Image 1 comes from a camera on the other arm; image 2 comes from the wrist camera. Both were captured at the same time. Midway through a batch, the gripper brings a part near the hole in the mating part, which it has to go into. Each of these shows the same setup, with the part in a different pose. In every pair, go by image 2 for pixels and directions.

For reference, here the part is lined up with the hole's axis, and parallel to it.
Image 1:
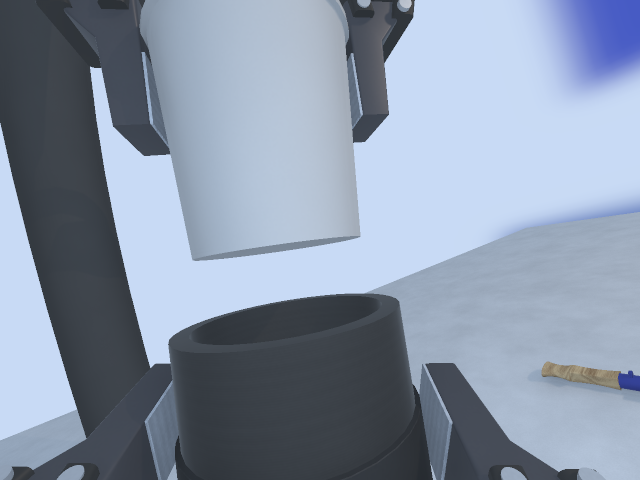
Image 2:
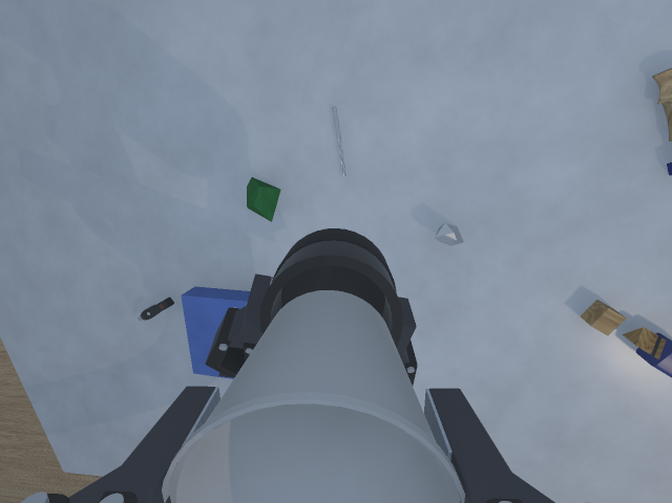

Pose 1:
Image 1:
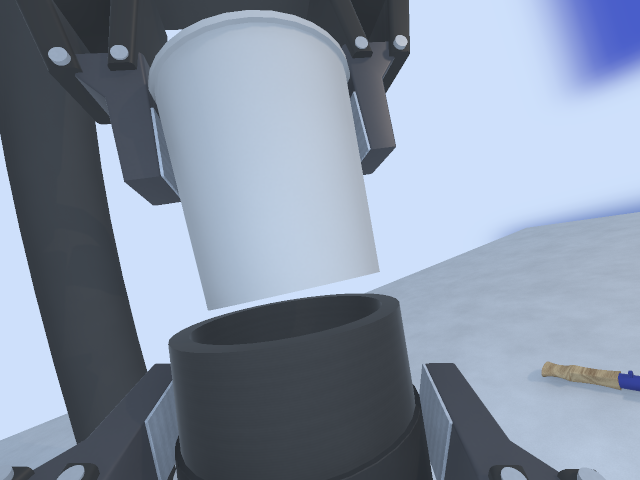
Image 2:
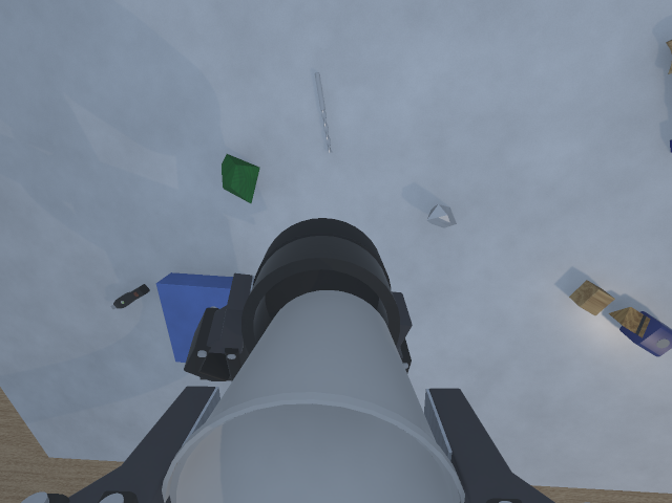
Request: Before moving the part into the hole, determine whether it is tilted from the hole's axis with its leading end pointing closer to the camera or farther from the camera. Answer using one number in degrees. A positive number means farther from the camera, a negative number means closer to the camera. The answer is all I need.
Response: 5.7

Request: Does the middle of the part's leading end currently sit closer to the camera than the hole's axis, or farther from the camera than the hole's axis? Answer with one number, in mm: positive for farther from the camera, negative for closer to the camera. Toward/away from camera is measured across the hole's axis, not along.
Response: 3
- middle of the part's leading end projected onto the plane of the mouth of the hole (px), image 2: [328, 337]

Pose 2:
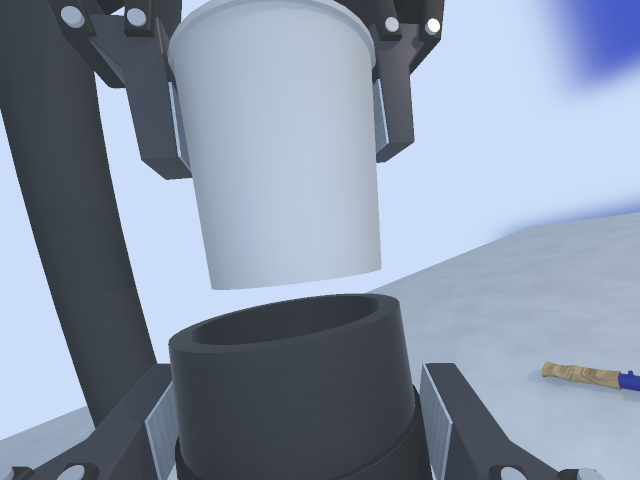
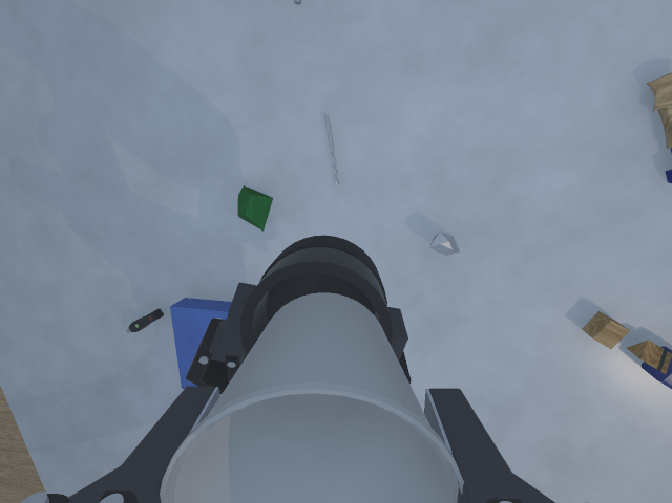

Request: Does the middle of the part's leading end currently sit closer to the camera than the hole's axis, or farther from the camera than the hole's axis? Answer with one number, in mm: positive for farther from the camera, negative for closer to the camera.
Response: 1
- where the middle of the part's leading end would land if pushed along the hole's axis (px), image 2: [325, 338]

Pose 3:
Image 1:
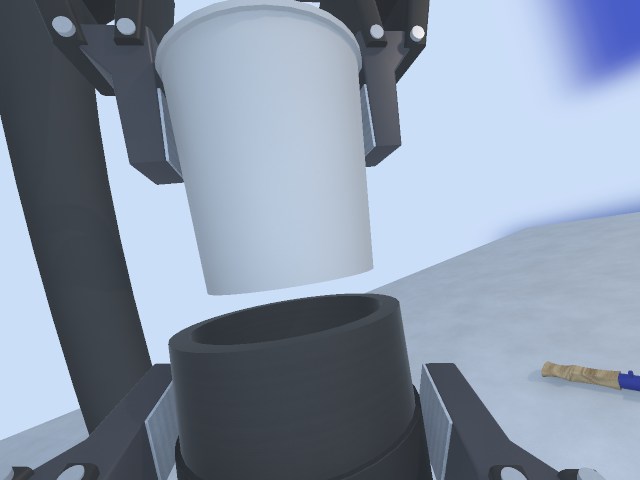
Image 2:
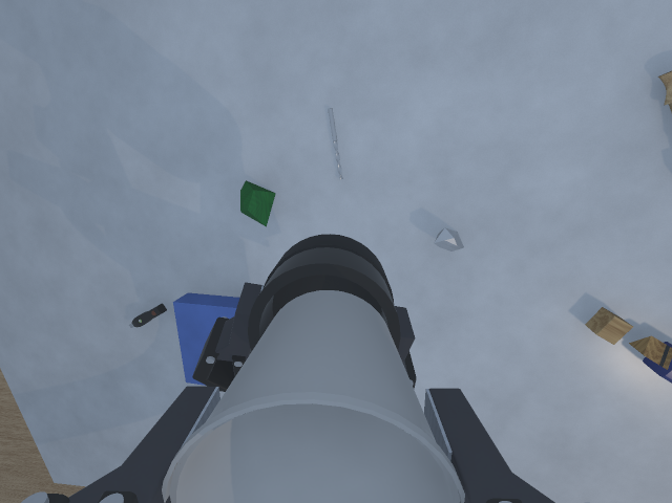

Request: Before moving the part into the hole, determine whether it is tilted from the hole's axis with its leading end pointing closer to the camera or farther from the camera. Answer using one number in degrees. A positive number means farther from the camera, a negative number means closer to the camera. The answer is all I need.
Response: -0.7

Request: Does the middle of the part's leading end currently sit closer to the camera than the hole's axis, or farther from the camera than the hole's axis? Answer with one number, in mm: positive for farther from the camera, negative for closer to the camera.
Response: -1
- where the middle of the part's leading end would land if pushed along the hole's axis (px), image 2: [329, 334]

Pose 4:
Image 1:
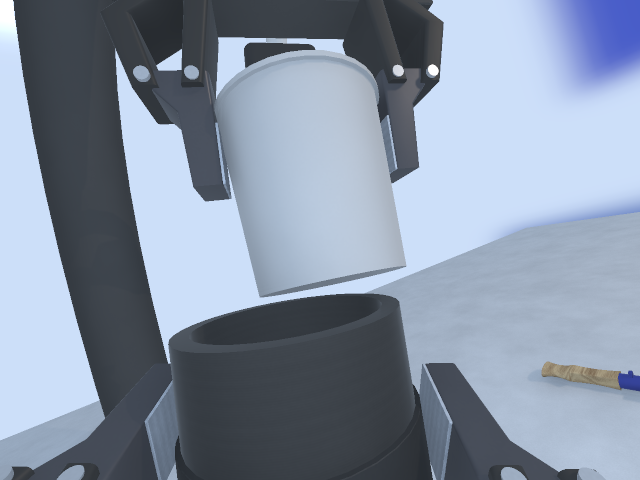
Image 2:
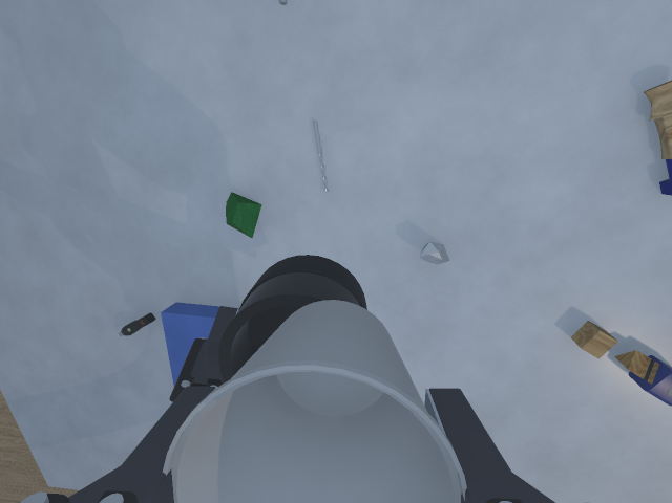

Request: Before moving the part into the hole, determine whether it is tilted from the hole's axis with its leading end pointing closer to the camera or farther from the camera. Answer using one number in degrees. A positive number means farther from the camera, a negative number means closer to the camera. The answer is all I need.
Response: 7.8

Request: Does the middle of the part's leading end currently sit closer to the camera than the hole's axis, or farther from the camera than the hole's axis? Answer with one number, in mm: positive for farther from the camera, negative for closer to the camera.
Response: -11
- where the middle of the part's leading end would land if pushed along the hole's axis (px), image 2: [333, 350]
